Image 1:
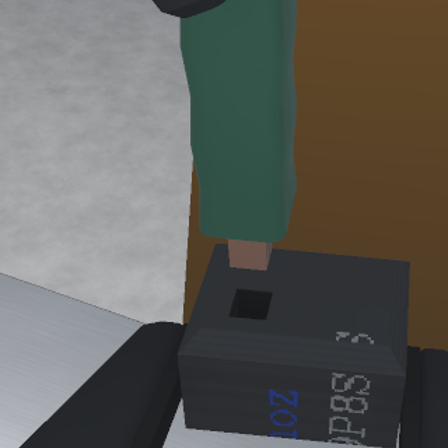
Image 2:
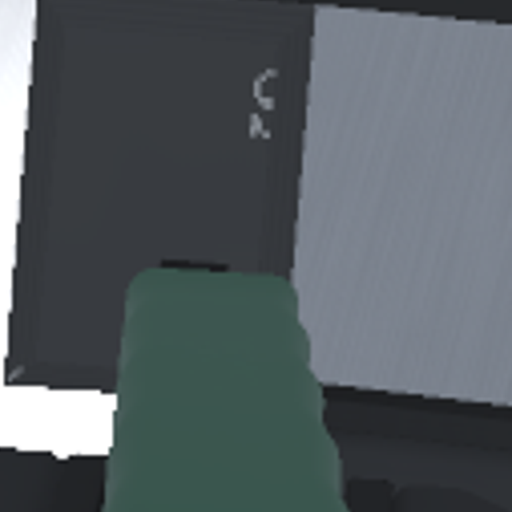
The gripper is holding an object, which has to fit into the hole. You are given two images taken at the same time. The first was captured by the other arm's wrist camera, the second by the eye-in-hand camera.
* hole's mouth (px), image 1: (251, 304)
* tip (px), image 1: (252, 255)
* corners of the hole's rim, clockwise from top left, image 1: (237, 289), (272, 292), (265, 319), (229, 316)
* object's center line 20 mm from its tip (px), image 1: (245, 110)
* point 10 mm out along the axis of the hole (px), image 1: (249, 241)
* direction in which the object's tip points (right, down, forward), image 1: [-0.07, 0.79, 0.61]
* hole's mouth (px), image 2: (191, 295)
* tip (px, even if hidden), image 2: (207, 319)
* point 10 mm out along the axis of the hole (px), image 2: (181, 330)
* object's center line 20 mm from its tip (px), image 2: (212, 405)
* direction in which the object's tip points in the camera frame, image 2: [-0.12, 0.01, 0.99]
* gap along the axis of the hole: 9.3 mm
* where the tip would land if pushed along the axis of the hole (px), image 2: (215, 288)
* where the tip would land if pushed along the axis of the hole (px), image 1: (253, 314)
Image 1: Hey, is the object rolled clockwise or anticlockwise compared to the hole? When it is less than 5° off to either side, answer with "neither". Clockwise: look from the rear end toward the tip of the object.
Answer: neither
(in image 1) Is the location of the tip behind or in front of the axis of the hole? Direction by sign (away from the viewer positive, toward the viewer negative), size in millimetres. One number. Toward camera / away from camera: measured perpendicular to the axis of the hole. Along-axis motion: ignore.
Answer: -1.6
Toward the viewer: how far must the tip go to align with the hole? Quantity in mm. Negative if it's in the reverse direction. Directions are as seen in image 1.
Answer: -1.6
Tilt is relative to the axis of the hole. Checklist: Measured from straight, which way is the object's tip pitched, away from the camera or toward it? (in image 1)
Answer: The tip is pitched 4° away from the camera.
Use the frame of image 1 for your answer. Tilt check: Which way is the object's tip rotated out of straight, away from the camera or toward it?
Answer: The tip is rotated 4° away from the camera.
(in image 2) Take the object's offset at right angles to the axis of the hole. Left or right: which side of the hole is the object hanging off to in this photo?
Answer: right
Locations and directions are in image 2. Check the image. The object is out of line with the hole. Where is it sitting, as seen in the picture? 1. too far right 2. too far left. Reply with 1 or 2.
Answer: 1
